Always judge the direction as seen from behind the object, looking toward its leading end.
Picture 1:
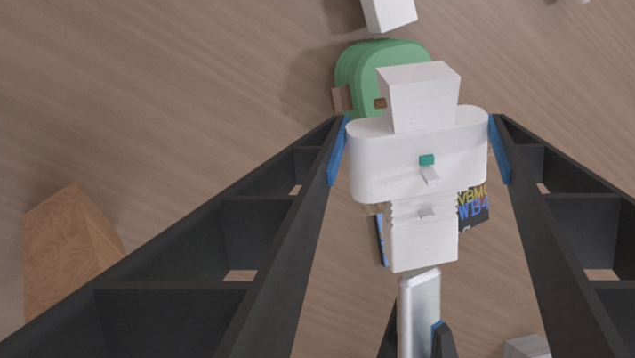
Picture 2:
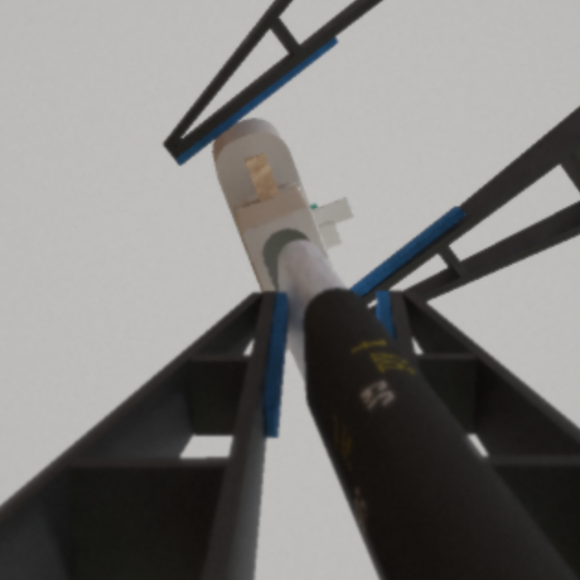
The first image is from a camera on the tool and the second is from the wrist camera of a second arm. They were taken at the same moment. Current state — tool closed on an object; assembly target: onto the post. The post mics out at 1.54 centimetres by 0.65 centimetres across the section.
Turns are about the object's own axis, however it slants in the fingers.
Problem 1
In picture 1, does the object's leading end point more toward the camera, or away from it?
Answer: away
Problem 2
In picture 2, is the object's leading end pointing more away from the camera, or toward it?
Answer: toward
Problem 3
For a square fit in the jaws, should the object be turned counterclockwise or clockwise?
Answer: clockwise
